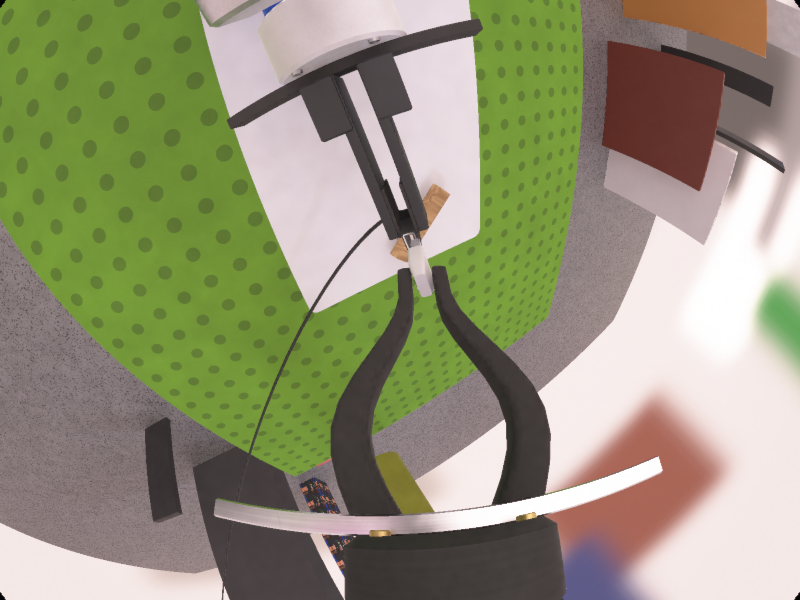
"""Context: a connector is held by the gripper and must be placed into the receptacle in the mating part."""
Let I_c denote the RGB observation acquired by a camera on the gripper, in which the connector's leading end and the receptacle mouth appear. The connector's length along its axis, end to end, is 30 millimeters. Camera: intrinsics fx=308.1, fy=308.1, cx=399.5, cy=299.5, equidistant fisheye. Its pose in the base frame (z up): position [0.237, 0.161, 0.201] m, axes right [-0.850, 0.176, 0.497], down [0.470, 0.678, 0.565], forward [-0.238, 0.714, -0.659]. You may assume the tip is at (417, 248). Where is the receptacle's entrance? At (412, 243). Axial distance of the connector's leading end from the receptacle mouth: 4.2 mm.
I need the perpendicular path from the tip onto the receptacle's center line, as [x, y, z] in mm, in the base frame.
[2.2, -0.6, -1.2]

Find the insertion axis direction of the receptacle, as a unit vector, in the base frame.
[-0.47, 0.00, -0.88]

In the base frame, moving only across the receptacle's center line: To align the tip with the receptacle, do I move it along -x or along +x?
+x

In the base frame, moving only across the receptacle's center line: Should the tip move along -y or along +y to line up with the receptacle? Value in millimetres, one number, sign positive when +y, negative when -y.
-1

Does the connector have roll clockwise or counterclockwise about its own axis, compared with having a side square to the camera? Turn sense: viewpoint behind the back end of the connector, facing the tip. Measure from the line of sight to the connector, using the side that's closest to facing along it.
counterclockwise

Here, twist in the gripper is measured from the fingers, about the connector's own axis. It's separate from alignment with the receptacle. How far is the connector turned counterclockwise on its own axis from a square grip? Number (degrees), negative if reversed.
15

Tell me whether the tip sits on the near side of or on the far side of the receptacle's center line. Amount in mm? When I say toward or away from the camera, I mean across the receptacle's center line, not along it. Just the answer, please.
far side, 1 mm

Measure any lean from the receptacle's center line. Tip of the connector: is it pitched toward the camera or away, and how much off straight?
Away, 6°
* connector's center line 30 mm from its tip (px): (423, 285)
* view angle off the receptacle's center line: 36°
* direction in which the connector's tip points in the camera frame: [-0.03, -0.65, 0.76]
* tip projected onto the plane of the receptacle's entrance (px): (417, 243)
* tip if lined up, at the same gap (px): (412, 248)
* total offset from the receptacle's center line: 3 mm
